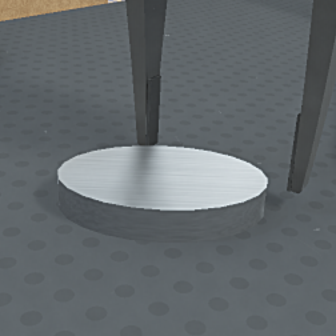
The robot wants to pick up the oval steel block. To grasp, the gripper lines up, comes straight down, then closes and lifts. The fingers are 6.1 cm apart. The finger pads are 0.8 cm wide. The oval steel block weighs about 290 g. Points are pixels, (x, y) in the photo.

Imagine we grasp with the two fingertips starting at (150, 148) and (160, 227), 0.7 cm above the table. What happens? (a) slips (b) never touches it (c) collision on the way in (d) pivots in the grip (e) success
e
